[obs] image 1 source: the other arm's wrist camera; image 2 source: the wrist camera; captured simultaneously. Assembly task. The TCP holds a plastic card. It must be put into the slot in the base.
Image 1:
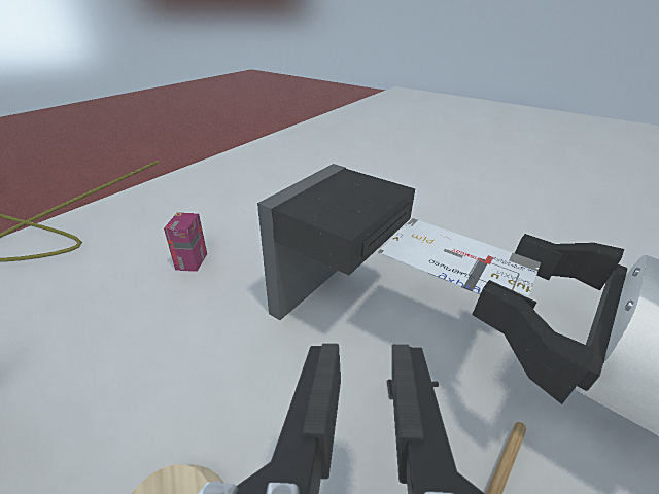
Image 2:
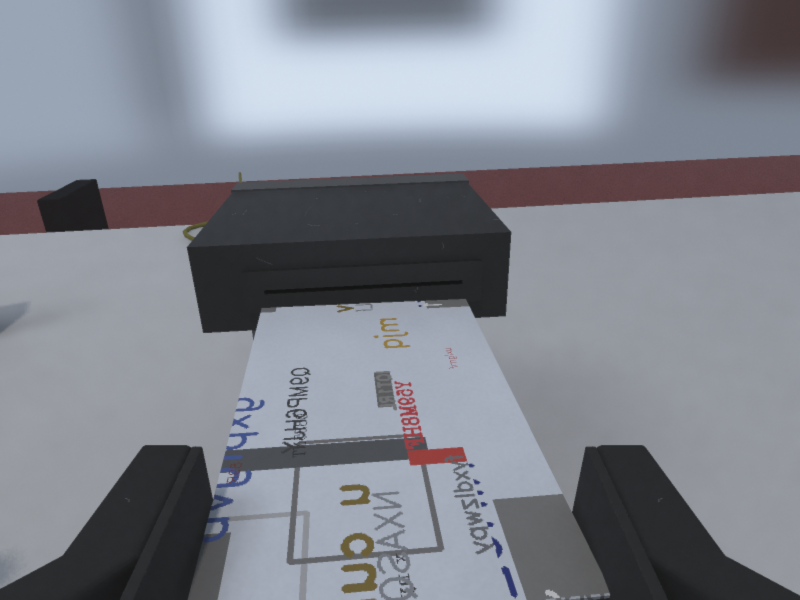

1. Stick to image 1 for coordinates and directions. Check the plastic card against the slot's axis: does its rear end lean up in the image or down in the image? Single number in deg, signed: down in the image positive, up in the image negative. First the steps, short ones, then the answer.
Tip at x=396, y=234
50 mm back along its center line: x=470, y=262
If it were straight, that would be at x=470, y=261
The difference has a component of 0.8 px down in the image
At about 1.65 px/mm, that's 0.8 / 1.65 = 0.5 mm
Its rear end leans asin(0.5 / 50) = 1° that way, so its tip points up in the image
Answer: 1
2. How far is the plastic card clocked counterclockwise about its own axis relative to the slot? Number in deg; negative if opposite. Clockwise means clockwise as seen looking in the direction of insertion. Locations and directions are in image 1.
-1
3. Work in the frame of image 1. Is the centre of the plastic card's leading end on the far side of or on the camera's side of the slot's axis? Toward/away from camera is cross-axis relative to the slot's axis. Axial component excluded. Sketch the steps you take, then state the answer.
Image 1: tip at x=396, y=234, slot at x=388, y=228
Image 2: tip at x=365, y=304, slot at x=364, y=287
Let g be the gap along the axis, d the offset away from image 1's camera, and s the offset downward in image 1
s ≈ 2.0 mm
In image 1 it looks 6.2 mm out along the axis: 0.94 g + 0.35 d = 6.2
In image 2 it looks 0.0 mm across the axis (right is positive): 0.83 d - 0.56 s = 0.0
Solving: g = 6.1 mm, d = 1.3 mm
Answer: Far side
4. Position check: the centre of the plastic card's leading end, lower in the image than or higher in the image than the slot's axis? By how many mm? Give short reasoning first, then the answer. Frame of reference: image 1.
Tip at x=396, y=234, slot at x=388, y=228
Gap along the axis ≈ 6.1 mm
Pushed straight in, it lands at x=388, y=231
Its miss has a component of 3.0 px down in the image
Scale that way ≈ 1.49 px/mm
Offset = 3.0 / 1.49 = 2.0 mm
Answer: Lower, 2.0 mm
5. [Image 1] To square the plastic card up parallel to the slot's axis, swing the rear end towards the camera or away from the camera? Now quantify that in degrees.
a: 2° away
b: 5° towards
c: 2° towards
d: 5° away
c
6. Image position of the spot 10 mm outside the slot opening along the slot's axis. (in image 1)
x=402, y=233
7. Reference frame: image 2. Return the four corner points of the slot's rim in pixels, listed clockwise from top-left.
x=268, y=290, x=458, y=280, x=458, y=284, x=268, y=294
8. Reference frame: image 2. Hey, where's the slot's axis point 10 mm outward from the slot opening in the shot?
x=365, y=302
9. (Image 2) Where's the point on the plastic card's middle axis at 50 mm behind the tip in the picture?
x=380, y=427
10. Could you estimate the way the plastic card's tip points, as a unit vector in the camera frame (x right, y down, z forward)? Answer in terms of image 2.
[-0.10, -0.43, 0.90]
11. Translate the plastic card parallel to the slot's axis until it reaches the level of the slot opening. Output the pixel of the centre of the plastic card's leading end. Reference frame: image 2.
x=364, y=295
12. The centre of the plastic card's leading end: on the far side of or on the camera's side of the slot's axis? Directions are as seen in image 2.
Far side
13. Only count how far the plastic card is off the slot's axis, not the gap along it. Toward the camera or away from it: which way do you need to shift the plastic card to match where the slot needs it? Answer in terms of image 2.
Toward
